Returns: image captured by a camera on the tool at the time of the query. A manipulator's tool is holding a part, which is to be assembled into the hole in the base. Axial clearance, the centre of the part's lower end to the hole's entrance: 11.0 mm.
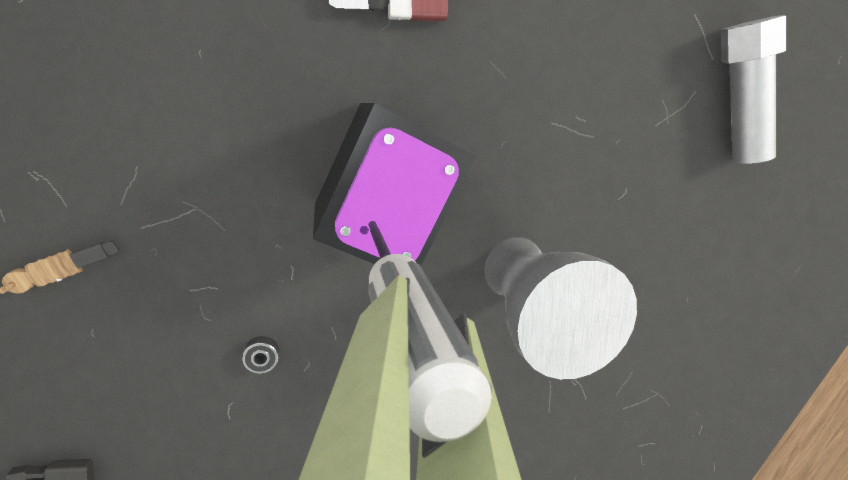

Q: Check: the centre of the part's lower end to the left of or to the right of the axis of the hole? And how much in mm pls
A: 4.3 mm right
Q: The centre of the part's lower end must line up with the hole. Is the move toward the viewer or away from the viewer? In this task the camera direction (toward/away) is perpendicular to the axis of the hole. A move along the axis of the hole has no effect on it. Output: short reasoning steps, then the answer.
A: Tip at [372, 224], hole at [364, 230]
Gap along the axis ≈ 11.0 mm
Pushed straight in, it lands at [369, 218]
Its miss has a component of 8.8 px toward the viewer
Scale that way ≈ 2.14 px/mm
Offset = 8.8 / 2.14 = 4.1 mm
=> away
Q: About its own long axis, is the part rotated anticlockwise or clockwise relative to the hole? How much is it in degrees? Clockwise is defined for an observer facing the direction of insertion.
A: Can't tell exactly from this view: probably between 20 deg clockwise and 8 deg anticlockwise. A closer look or another angle would help.
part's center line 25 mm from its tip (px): [379, 240]
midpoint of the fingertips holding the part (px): [417, 315]
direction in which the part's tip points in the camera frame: [-0.21, -0.28, 0.94]
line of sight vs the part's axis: 15 deg
